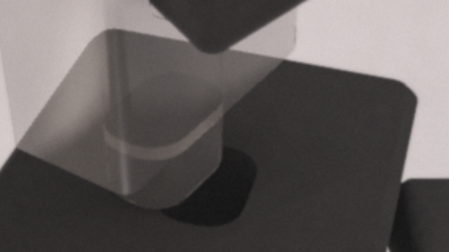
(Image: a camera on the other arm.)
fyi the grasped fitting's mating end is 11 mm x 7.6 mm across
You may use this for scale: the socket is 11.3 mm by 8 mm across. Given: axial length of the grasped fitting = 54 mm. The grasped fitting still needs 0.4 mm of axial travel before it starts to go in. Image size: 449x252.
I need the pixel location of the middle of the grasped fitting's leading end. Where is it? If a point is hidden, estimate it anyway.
[166, 171]
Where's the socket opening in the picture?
[206, 183]
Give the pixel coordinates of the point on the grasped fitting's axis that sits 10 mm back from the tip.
[162, 77]
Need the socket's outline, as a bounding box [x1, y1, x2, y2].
[155, 143, 257, 226]
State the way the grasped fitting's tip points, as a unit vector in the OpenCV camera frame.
[0.02, 0.76, 0.65]
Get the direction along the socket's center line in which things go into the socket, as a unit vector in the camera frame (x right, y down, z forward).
[-0.02, 0.76, 0.65]
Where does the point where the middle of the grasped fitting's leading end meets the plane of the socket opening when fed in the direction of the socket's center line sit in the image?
[166, 174]
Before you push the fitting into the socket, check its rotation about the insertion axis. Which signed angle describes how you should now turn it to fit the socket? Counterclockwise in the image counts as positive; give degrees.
+18°
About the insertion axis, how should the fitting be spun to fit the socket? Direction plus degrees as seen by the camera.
CCW 18°
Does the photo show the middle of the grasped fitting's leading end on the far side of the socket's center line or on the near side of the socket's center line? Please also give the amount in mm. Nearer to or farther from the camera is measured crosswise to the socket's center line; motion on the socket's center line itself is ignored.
Far side, 1.1 mm
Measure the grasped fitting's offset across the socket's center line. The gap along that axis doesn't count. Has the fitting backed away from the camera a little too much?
Yes
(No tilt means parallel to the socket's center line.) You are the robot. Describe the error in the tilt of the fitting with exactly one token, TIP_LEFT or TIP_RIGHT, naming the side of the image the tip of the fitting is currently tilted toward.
TIP_RIGHT
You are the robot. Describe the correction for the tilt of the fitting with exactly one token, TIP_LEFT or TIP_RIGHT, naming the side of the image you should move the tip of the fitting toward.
TIP_LEFT
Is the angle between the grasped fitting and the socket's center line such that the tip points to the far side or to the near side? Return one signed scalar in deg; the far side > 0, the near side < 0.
0
